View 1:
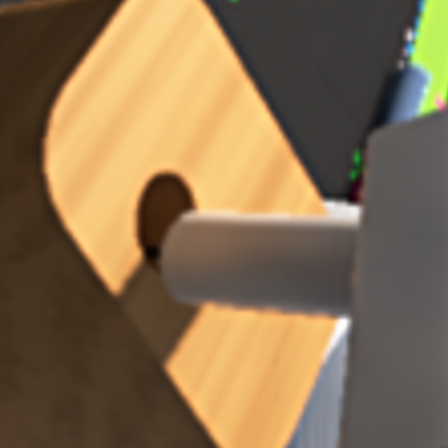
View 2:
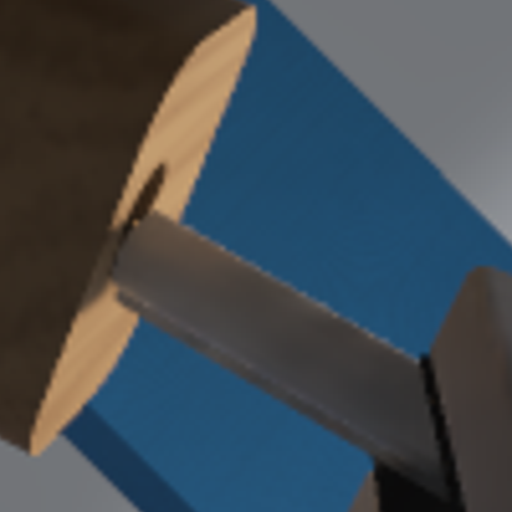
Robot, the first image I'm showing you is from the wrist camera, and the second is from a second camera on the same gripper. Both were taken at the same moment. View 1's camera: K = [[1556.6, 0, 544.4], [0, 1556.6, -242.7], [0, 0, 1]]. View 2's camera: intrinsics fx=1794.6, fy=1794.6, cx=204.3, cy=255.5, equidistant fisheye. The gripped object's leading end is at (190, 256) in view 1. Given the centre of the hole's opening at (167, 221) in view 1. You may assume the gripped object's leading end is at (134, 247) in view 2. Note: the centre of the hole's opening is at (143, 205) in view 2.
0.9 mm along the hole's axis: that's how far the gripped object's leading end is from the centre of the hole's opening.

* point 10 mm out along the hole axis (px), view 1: (249, 212)
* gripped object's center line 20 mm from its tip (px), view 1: (339, 265)
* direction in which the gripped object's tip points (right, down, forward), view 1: [-0.82, 0.13, 0.55]
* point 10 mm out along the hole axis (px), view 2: (231, 250)
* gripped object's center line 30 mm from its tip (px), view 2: (387, 395)
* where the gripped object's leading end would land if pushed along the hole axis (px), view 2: (126, 243)
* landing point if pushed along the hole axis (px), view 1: (183, 257)
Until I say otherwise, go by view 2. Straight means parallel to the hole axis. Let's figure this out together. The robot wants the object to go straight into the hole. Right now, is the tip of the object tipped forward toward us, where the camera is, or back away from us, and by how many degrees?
Back away from us, 11 degrees.
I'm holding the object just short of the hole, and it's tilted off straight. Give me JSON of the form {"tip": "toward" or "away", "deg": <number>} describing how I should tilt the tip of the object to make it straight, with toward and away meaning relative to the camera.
{"tip": "toward", "deg": 11}
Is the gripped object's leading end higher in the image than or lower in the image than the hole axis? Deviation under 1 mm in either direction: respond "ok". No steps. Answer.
lower
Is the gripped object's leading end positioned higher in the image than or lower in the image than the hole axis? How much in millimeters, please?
lower, 4.1 mm
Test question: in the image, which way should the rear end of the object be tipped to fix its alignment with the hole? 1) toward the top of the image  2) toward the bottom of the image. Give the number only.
1
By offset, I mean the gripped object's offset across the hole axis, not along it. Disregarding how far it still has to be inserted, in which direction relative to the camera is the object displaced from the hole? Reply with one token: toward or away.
away
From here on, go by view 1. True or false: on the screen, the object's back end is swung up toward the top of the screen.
False
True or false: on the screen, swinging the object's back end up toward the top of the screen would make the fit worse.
False
